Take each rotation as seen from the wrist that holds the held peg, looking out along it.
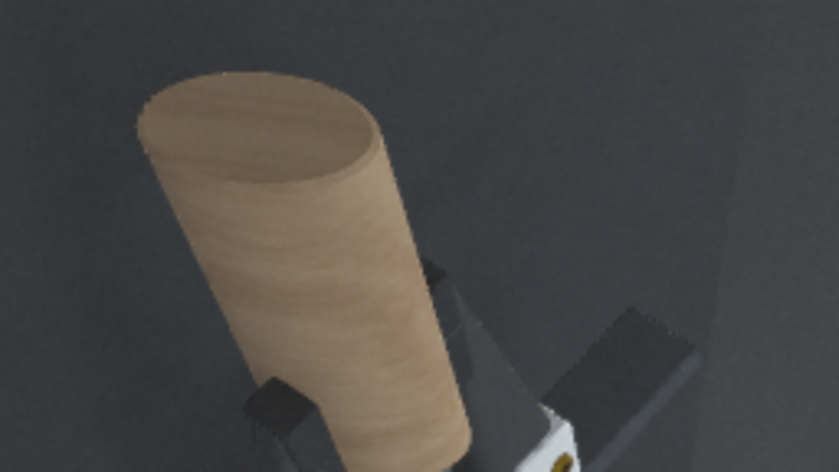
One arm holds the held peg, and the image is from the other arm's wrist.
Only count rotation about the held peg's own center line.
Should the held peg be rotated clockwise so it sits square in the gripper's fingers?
No
